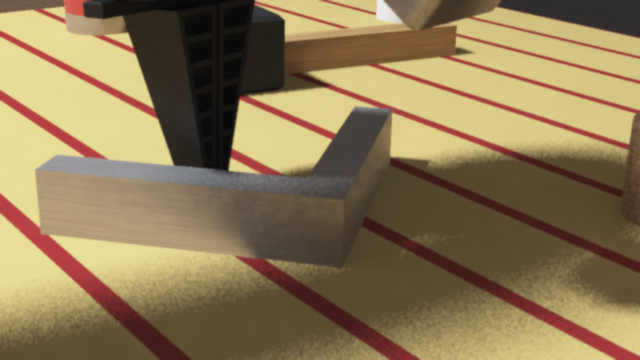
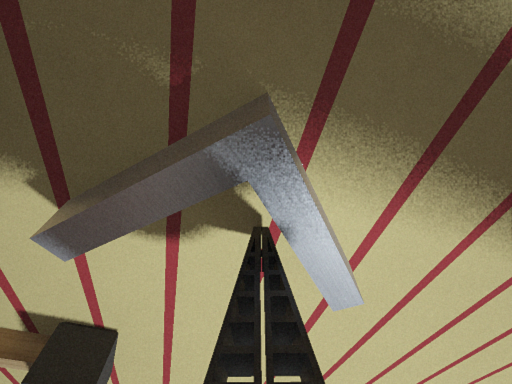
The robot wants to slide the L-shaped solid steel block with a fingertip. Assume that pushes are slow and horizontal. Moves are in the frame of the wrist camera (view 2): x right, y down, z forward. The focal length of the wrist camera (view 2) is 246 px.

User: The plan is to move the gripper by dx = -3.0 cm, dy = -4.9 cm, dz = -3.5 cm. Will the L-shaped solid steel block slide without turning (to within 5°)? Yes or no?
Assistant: Yes

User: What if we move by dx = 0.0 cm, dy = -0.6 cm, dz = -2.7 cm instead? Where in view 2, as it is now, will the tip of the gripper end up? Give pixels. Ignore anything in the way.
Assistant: (262, 232)
